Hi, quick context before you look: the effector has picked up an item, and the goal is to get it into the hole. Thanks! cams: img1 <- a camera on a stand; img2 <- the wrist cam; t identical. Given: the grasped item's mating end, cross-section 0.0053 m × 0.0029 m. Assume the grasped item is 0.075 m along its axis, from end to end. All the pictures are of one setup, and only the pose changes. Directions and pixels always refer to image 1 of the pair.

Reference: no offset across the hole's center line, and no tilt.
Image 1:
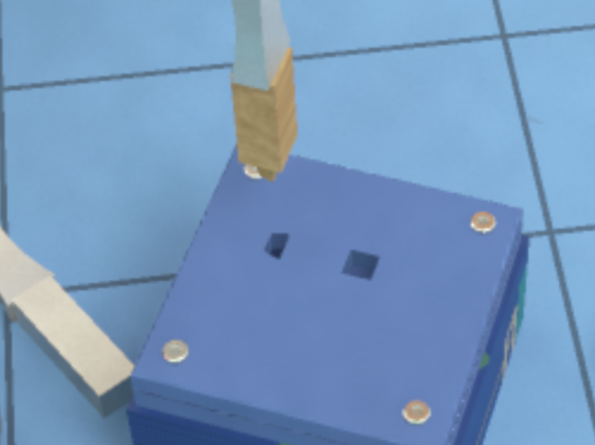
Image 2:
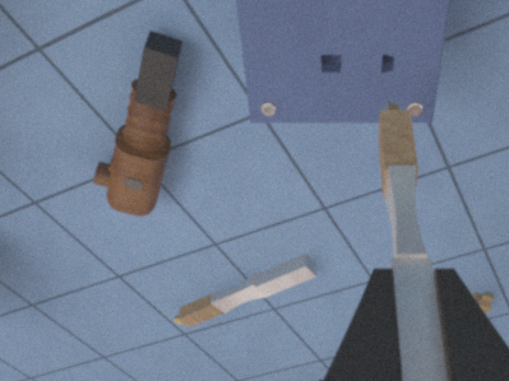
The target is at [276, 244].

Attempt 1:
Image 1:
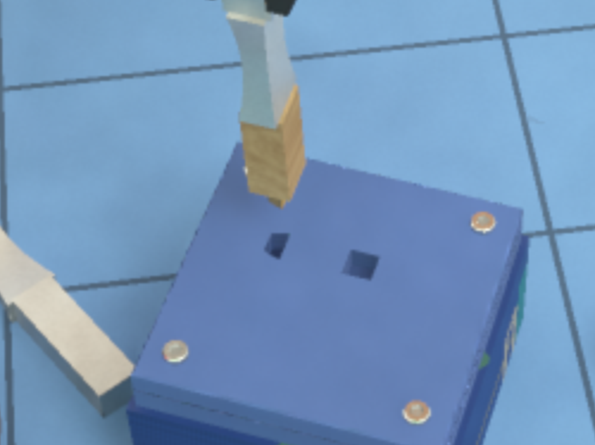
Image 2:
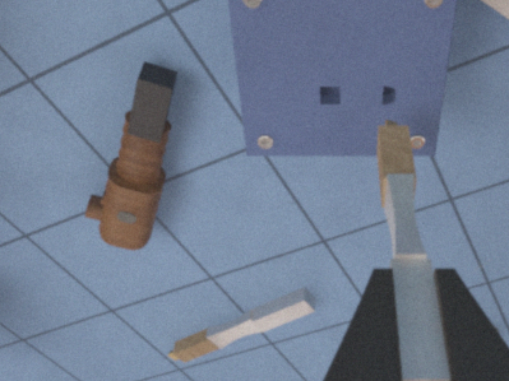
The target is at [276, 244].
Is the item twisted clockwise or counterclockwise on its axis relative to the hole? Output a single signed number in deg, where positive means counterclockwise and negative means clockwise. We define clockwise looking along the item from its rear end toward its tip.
0

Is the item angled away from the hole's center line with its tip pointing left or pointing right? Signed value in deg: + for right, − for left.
+1

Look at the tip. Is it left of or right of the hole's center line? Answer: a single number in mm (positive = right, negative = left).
+1.1

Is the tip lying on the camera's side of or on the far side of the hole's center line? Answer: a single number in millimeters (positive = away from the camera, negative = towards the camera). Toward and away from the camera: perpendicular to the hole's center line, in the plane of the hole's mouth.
+2.9
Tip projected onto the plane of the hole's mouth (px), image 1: [282, 229]

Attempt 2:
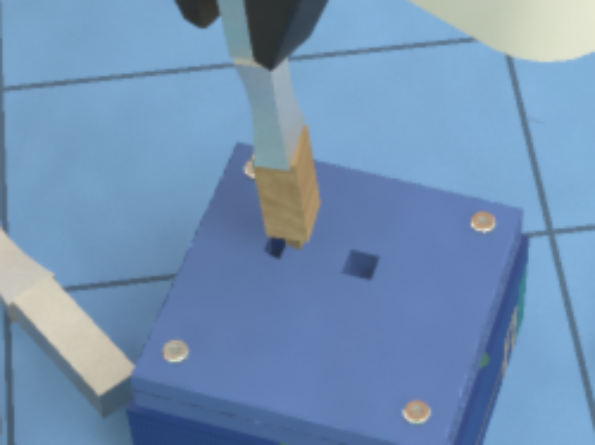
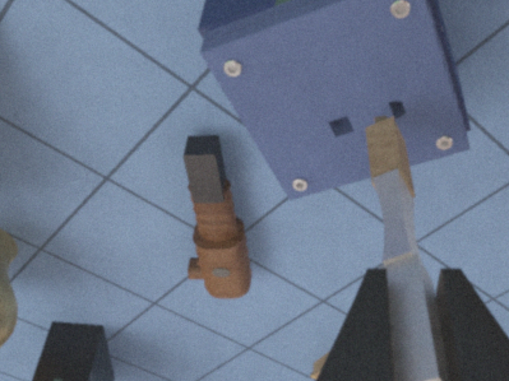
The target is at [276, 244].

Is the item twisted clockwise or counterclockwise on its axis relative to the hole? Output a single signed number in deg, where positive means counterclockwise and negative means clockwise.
+4

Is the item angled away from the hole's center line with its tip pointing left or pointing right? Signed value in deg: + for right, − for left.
+4

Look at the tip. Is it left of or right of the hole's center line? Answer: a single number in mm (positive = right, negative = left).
+3.4

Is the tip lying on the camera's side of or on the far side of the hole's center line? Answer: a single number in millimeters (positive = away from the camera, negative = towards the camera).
-1.5
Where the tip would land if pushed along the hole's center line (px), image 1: [297, 250]

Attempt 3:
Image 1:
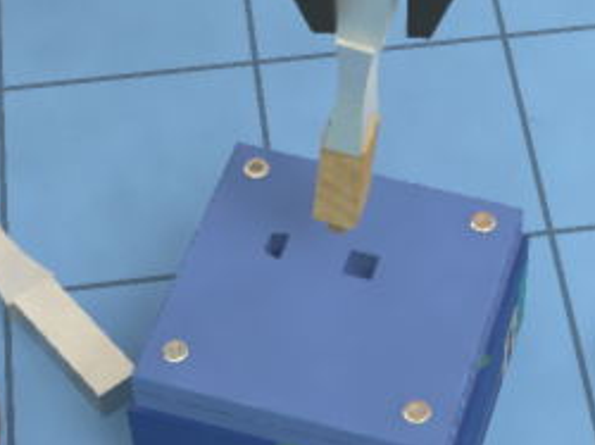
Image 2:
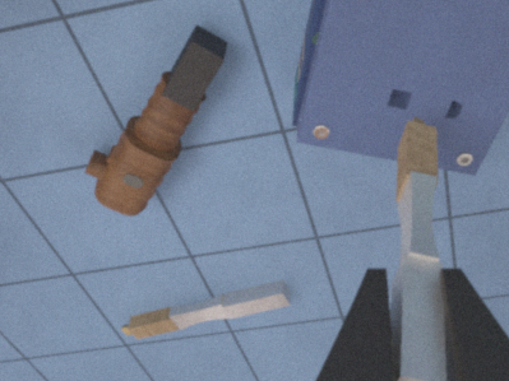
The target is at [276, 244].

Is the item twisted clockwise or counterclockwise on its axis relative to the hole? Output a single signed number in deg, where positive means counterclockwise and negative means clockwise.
+1

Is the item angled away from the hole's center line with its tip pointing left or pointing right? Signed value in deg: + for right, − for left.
-6

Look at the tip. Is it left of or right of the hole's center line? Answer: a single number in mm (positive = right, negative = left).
+10.2

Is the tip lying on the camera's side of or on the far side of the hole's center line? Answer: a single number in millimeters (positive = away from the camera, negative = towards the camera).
-4.0
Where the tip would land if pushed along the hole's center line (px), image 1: [340, 259]

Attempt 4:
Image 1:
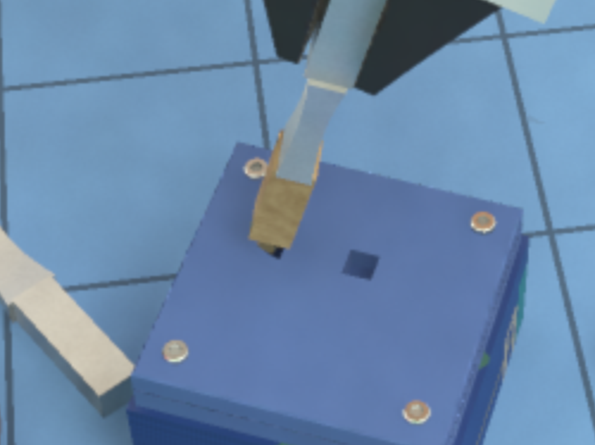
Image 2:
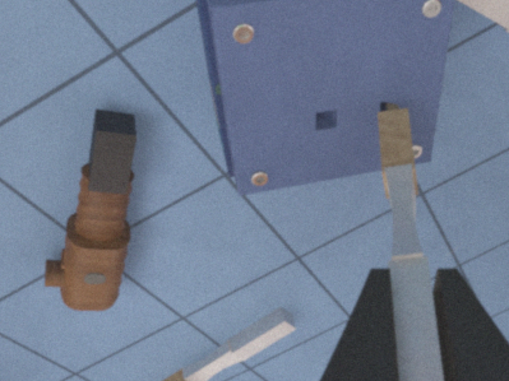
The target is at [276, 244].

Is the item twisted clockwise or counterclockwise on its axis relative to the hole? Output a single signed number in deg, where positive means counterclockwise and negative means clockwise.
+10

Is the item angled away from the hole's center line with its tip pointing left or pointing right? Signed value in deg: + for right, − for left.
-14

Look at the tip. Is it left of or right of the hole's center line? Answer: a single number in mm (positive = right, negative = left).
-1.4

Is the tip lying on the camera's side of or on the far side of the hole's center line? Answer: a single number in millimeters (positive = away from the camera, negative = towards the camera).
+0.7
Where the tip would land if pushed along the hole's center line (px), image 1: [267, 241]
